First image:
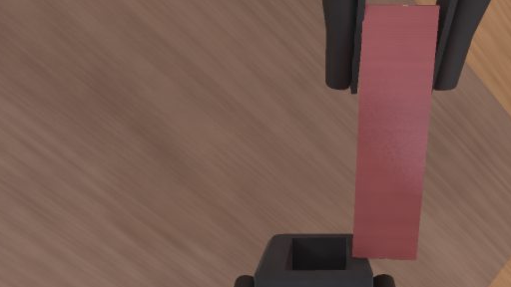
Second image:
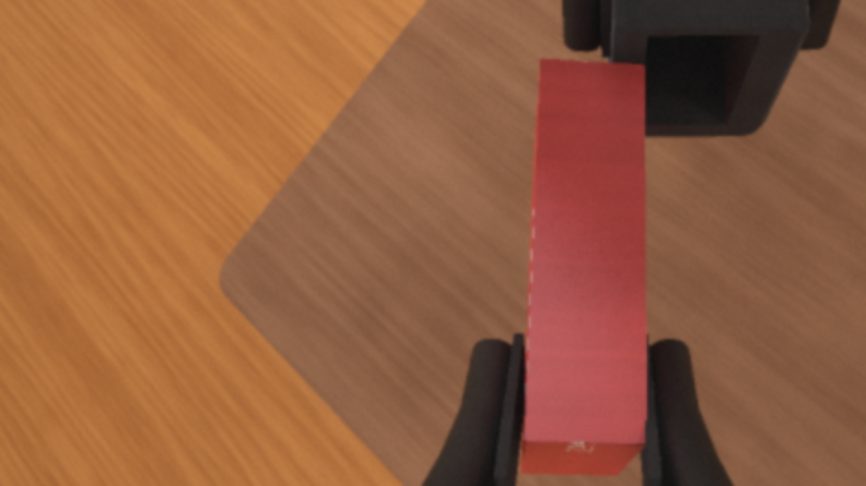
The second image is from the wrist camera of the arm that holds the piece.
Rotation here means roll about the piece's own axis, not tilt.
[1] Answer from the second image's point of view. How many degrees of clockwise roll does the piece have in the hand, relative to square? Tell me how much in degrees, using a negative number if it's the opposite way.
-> 5
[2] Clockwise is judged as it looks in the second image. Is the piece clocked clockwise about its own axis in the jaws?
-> Yes
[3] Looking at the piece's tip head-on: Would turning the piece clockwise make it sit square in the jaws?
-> Yes
